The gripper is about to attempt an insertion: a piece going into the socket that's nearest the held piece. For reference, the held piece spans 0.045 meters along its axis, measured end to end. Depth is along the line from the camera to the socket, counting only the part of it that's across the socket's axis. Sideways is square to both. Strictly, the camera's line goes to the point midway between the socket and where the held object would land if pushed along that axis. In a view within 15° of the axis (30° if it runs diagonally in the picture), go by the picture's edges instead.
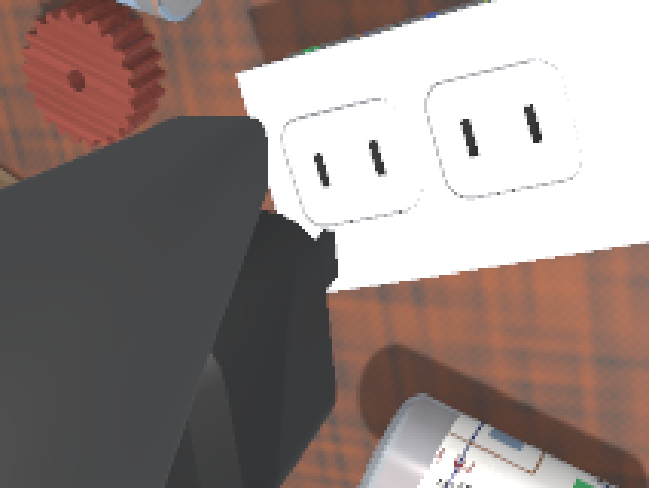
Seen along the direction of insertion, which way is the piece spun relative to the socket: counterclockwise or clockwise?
It's spun clockwise.
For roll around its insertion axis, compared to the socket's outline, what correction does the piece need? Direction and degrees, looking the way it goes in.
Counterclockwise 17°
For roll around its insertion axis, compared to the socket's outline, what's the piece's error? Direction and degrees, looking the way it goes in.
Clockwise 17°
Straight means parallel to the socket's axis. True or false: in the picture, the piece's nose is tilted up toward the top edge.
True
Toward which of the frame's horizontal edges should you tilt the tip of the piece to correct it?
Toward the bottom edge
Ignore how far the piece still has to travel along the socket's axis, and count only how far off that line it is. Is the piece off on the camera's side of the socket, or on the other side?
the other side
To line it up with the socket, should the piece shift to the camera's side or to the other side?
the camera's side
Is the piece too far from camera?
Yes
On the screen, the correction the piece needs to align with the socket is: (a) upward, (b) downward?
(b) downward
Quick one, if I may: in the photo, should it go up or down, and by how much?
Down, 1.0 mm
